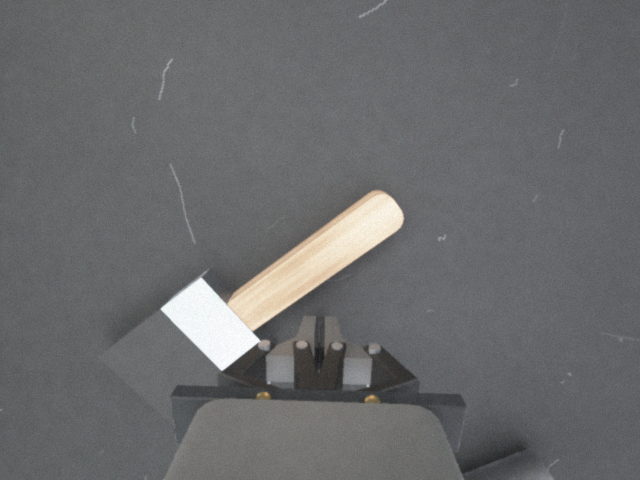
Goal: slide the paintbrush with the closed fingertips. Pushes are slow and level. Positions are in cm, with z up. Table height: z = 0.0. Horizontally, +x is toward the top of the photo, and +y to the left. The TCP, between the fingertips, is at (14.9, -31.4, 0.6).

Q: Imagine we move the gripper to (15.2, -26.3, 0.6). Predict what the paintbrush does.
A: It slides along with almost no turn.

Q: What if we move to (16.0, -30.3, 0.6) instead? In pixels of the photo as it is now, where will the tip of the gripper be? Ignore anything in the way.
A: (296, 306)

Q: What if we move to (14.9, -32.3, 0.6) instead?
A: (337, 327)

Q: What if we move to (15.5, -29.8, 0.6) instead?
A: (286, 316)
